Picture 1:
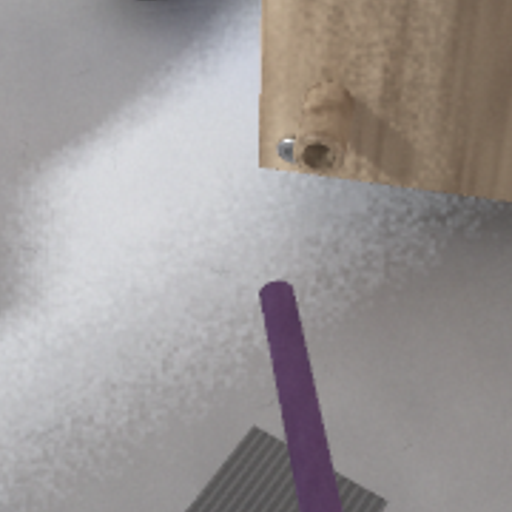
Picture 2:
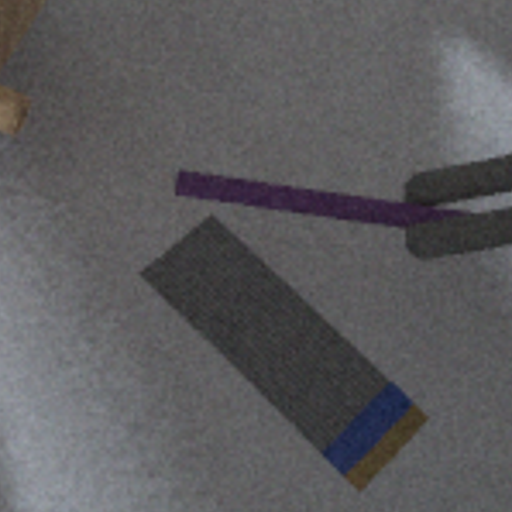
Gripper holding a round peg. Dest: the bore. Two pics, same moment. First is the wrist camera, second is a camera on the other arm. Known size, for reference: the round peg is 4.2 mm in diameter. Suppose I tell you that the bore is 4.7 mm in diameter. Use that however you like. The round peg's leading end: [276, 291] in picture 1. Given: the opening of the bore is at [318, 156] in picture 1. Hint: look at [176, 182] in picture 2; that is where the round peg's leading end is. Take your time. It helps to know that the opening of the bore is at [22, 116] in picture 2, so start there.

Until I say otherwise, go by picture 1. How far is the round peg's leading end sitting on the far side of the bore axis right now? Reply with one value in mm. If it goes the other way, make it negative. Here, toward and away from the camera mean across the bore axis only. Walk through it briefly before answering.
Picture 1: leading end at [276, 291], bore at [318, 156]
Picture 2: leading end at [176, 182], bore at [22, 116]
Let g be the gap along the axis, d the offset away from picture 1's camera, and s the offset to the right in picture 1
s ≈ -1.7 mm
In picture 1 it looks 16.9 mm out along the axis: 0.64 g + 0.77 d + 0.01 s = 16.9
In picture 2 it looks 27.5 mm out along the axis: 0.97 g + 0.18 d + 0.15 s = 27.5
Solving: g = 29.0 mm, d = -2.1 mm
So: -2.1
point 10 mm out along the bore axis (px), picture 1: [308, 204]
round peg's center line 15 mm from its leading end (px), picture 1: [296, 390]
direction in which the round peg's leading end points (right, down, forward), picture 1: [-0.01, -0.55, 0.84]
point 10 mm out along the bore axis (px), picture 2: [74, 139]
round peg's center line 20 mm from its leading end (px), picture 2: [294, 199]
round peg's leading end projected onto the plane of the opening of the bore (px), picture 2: [19, 114]
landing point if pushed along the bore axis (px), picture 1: [308, 142]
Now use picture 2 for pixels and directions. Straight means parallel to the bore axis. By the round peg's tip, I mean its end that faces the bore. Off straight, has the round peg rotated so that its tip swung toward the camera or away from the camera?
Toward the camera
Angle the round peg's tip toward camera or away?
away
